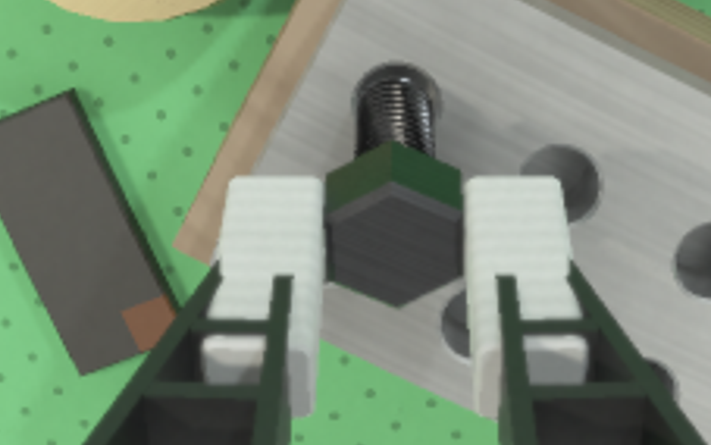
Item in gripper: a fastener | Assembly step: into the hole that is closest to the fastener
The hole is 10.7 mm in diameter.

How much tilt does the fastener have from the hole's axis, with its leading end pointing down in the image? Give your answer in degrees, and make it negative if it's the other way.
-19
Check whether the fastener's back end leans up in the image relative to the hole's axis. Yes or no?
No
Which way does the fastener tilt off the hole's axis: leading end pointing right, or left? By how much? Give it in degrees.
0°
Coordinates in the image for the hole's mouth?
[396, 106]
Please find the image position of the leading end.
[394, 108]
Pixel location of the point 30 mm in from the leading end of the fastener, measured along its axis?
[394, 243]
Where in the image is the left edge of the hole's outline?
[355, 106]
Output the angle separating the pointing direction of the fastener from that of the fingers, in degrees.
0°
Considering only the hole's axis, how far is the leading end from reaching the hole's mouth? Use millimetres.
Hard to tell from nearly end-on: about 0 to 9 mm. A side view would settle it.
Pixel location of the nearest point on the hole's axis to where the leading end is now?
[396, 108]
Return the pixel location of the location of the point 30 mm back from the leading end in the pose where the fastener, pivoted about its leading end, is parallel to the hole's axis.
[394, 163]
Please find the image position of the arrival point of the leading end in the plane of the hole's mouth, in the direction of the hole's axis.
[394, 105]
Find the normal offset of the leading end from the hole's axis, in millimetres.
0 mm
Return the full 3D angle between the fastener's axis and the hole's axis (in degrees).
19°
